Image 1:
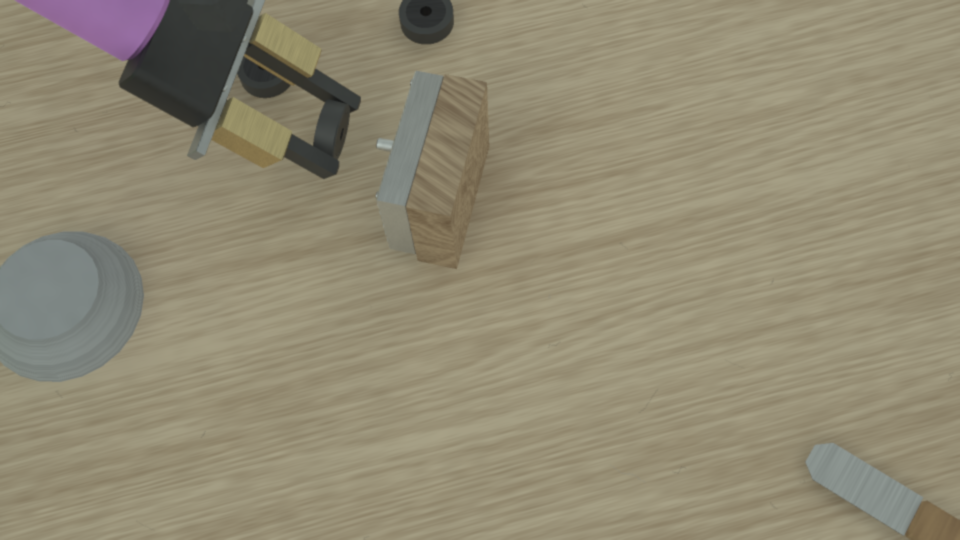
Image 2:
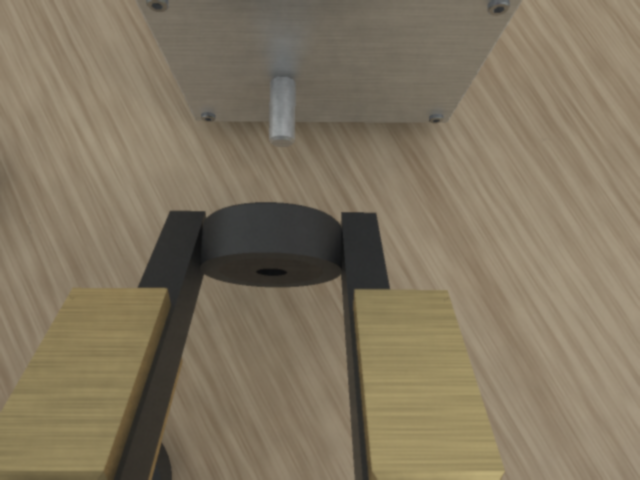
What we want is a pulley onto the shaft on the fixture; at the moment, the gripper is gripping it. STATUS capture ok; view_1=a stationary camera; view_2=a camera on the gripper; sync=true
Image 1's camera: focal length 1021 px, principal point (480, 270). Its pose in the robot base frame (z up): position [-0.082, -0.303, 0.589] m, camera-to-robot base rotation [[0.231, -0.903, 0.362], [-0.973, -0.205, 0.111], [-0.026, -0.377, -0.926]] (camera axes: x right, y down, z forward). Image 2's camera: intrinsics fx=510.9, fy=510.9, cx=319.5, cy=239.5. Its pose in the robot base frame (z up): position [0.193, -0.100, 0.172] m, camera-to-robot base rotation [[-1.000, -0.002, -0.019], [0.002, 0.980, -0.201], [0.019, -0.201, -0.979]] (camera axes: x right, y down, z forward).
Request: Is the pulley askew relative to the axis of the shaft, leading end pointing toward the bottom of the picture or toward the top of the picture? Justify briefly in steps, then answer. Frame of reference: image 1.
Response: Leading end at (341, 134)
10 mm back along its center line: (326, 130)
If it were straight, that would be at (326, 131)
The difference has a component of 0.9 px toward the top of the picture
At about 1.62 px/mm, that's 0.9 / 1.62 = 0.6 mm
Its rear end leans asin(0.6 / 10) = 3° that way, so its leading end points toward the bottom of the picture
=> down
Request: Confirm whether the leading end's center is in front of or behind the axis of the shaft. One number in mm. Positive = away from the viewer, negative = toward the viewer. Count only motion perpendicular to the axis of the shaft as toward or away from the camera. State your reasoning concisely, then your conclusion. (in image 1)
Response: Image 1: leading end at (341, 134), shaft at (377, 143)
Image 2: leading end at (273, 226), shaft at (281, 143)
Let g be the gap along the axis, d the offset away from image 1's camera, and s the offset downward in image 1
s ≈ -1.4 mm
In image 1 it looks 22.7 mm out along the axis: 0.97 g - 0.23 d = 22.7
In image 2 it looks 22.5 mm out along the axis: 0.93 g + 0.35 d + 0.15 s = 22.5
Solving: g = 23.8 mm, d = 1.7 mm
=> 1.7
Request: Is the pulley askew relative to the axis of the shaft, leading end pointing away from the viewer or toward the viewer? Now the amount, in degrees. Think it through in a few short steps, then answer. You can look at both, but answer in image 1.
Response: Leading end at (341, 134)
10 mm back along its center line: (326, 130)
If it were straight, that would be at (326, 131)
The difference has a component of 0.4 px toward the viewer
At about 0.46 px/mm, that's 0.4 / 0.46 = 0.9 mm
Its rear end leans asin(0.9 / 10) = 5° that way, so its leading end points away from the viewer
=> 5° away
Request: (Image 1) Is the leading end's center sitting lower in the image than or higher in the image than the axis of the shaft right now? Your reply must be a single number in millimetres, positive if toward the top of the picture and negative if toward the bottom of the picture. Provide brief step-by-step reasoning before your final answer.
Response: Leading end at (341, 134), shaft at (377, 143)
Gap along the axis ≈ 23.8 mm
Pushed straight on, it lands at (378, 141)
Its miss has a component of 2.2 px toward the top of the picture
Scale that way ≈ 1.63 px/mm
Offset = 2.2 / 1.63 = 1.3 mm
=> 1.3
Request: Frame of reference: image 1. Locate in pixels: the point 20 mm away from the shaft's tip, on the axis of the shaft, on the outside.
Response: (346, 137)
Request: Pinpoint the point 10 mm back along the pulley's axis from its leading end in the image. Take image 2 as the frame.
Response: (272, 261)
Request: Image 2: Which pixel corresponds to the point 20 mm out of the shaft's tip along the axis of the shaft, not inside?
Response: (280, 212)
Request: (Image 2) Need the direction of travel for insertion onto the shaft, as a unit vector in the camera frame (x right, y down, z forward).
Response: [0.00, -0.98, 0.20]
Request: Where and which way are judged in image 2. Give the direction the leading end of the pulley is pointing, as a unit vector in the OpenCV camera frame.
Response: [0.00, -0.95, 0.31]
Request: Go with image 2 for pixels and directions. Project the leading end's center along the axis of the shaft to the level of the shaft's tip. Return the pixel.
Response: (274, 144)
